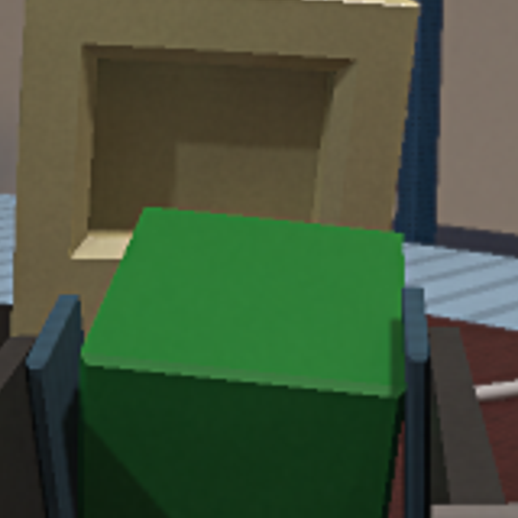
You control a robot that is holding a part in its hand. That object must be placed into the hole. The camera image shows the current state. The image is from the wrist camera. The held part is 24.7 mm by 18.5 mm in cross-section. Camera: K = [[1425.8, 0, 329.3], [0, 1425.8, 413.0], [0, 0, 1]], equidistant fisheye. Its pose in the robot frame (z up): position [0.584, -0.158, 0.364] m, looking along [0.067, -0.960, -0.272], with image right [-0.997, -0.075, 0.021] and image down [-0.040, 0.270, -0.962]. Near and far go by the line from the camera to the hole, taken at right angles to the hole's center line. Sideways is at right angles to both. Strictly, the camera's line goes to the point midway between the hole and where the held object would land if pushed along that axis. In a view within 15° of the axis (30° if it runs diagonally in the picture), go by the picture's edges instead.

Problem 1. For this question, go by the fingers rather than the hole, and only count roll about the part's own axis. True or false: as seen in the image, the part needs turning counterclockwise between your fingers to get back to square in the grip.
True

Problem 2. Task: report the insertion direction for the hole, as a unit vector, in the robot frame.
[0.27, -0.95, 0.17]

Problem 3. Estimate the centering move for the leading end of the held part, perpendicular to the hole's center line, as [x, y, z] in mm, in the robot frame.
[1.6, 1.6, 6.6]

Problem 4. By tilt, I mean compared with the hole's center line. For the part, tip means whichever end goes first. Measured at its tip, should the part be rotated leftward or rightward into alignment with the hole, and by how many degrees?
Leftward, 13°

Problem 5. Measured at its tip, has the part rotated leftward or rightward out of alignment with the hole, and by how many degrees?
Rightward, 13°

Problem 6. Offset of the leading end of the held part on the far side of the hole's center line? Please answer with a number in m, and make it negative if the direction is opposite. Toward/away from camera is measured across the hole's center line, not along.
0.0070

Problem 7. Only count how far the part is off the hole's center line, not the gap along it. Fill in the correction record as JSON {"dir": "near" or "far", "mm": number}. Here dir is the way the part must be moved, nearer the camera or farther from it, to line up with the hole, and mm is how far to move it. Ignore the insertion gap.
{"dir": "near", "mm": 7.0}

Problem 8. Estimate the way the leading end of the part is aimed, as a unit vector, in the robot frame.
[0.04, -0.98, 0.22]

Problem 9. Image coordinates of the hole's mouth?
(212, 158)

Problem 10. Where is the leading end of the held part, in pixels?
(266, 304)

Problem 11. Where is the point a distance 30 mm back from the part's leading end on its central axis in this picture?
(237, 458)

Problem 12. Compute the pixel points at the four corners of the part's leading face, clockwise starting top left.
(152, 211), (395, 236), (375, 395), (144, 370)

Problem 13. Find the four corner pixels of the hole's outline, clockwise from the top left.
(98, 62), (339, 75), (319, 250), (87, 242)

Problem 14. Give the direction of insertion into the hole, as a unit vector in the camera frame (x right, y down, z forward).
[-0.20, -0.43, 0.88]

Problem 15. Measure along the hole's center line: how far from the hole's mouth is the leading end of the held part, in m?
0.0295 m

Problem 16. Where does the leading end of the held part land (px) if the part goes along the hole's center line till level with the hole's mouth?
(227, 213)
